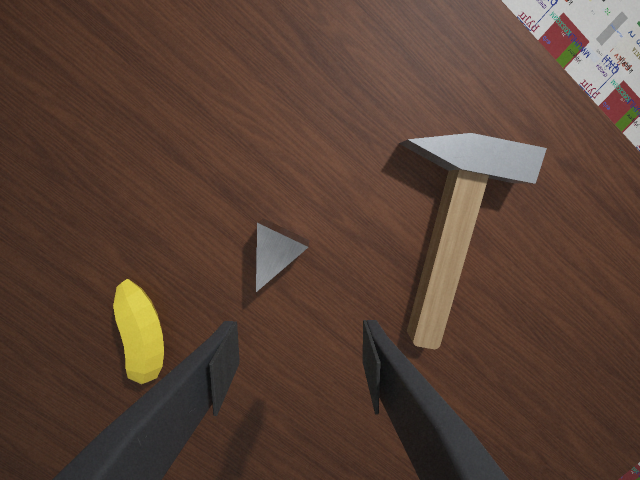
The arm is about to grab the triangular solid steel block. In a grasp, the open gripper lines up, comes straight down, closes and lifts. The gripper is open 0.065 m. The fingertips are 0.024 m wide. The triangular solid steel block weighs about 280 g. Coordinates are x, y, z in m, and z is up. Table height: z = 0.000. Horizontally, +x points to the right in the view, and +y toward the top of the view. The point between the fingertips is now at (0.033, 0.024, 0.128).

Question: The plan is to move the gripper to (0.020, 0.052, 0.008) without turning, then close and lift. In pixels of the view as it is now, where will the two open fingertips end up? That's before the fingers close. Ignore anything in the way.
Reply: (256, 243) and (329, 242)

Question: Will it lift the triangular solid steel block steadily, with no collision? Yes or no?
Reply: Yes

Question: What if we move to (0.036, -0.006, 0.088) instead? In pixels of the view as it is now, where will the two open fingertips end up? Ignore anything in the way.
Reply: (260, 351) and (357, 350)

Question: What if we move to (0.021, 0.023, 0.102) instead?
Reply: (230, 321) and (337, 320)
